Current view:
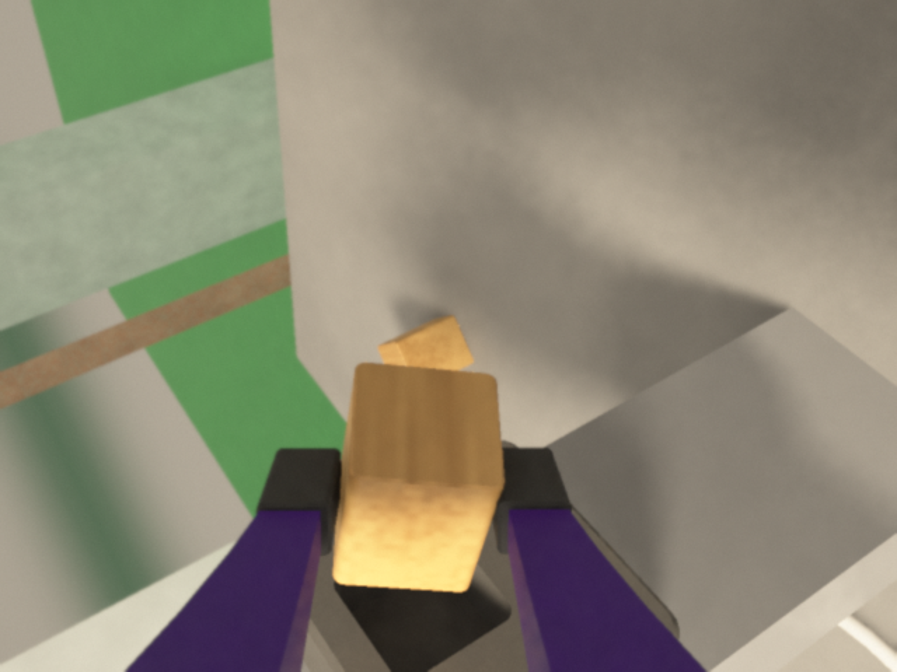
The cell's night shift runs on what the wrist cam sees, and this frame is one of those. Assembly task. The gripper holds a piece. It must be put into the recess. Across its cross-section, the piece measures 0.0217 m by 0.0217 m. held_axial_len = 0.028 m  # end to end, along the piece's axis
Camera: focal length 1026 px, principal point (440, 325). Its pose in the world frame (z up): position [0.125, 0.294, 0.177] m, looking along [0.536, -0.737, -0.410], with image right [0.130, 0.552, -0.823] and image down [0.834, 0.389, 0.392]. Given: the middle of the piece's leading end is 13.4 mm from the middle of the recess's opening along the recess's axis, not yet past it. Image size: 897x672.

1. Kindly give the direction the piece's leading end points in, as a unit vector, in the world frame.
[0.93, -0.34, 0.11]
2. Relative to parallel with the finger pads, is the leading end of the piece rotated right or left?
Left
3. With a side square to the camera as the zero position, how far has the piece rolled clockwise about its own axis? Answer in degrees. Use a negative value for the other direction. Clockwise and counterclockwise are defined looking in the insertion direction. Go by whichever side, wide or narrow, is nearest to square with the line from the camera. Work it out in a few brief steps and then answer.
Across its leading end, its midline runs from (335, 525) to (467, 534)
Square to the camera, that would run from (337, 514) to (466, 545)
So it's rolled about 11° counterclockwise
=> -11
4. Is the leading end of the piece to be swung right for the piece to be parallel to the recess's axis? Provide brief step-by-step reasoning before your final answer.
Leading end at (402, 529)
20 mm back along its center line: (419, 456)
If it were straight, that would be at (400, 454)
The difference has a component of 18.4 px right
At about 6.68 px/mm, that's 18.4 / 6.68 = 2.8 mm
Its tail end leans asin(2.8 / 20) = 8° that way, so its leading end points left
=> Yes
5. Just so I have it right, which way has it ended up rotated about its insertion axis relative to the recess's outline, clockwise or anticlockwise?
Clockwise
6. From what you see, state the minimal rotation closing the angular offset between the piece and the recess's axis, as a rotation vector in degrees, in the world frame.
[2, 6, 5]
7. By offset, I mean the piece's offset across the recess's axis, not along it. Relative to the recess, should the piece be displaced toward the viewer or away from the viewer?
Toward the viewer
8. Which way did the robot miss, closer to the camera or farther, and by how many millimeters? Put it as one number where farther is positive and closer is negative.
+4.6 mm
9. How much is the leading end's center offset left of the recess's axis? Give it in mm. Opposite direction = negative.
3.3
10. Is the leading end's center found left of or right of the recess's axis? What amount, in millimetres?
Left, 3.3 mm
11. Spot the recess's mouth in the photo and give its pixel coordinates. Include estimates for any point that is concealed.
(422, 597)
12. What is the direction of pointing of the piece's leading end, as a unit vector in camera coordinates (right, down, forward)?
[-0.16, 0.69, 0.71]
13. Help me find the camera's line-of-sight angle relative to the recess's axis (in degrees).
30 degrees
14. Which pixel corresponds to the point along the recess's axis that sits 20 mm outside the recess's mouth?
(422, 531)
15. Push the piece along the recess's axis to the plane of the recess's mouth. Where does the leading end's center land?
(402, 573)
